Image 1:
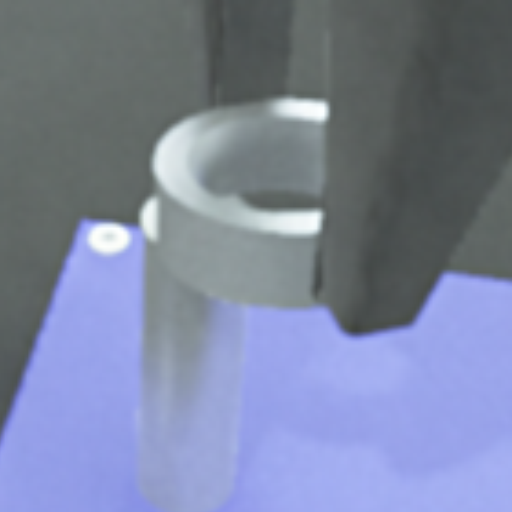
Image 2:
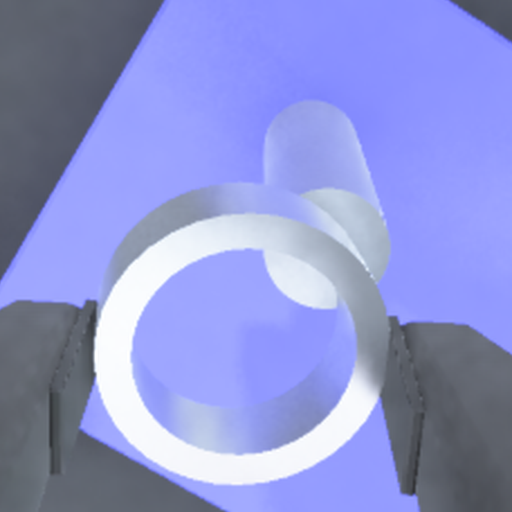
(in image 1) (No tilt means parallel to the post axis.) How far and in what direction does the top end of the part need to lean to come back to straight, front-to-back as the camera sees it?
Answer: 7° toward the camera
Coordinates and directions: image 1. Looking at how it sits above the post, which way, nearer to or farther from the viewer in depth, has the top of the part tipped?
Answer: Away from the viewer
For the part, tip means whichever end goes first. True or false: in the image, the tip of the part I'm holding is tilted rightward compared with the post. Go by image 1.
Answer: True
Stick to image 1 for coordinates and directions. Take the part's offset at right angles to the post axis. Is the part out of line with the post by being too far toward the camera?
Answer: Yes
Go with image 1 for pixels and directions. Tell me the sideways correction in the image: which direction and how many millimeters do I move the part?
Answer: Left, 9.5 mm
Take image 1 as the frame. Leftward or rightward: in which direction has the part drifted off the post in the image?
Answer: Rightward
